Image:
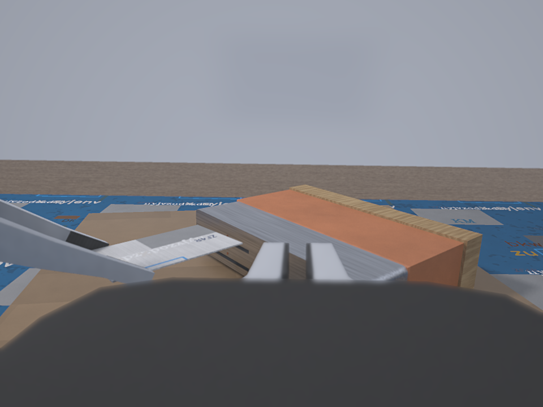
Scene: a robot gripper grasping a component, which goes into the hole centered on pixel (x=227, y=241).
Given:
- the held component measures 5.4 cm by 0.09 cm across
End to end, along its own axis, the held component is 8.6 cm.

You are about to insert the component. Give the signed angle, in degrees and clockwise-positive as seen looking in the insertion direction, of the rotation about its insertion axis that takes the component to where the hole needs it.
+2°
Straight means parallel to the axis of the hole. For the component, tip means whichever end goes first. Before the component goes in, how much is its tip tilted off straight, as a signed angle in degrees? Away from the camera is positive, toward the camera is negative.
+3°
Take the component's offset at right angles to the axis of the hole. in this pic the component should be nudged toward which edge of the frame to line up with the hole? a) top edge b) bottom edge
b
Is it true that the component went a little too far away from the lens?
No
